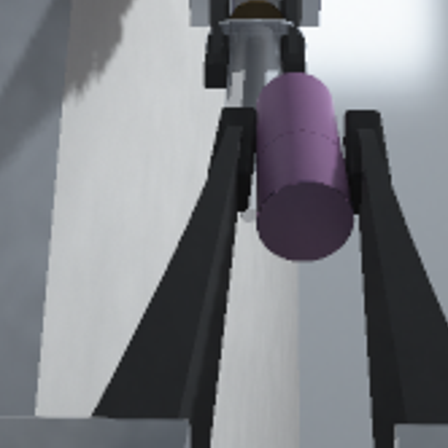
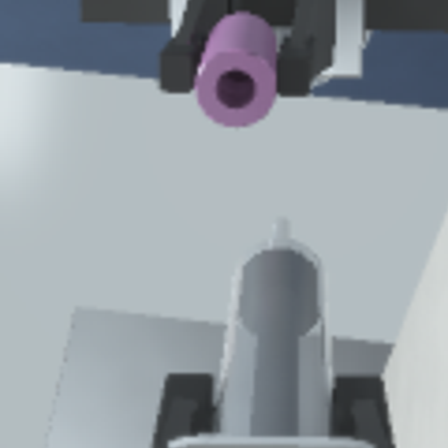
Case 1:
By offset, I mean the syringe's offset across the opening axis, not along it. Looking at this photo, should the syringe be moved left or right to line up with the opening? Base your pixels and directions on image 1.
It should be moved right.
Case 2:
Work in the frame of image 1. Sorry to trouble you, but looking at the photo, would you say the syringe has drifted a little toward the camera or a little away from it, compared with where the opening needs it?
away
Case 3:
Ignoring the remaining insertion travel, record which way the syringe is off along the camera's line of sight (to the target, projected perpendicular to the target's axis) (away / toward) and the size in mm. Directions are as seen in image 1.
Away, 27 mm
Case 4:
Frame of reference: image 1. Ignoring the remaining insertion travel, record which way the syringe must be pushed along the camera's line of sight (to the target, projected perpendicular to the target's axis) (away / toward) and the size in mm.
Toward, 27 mm
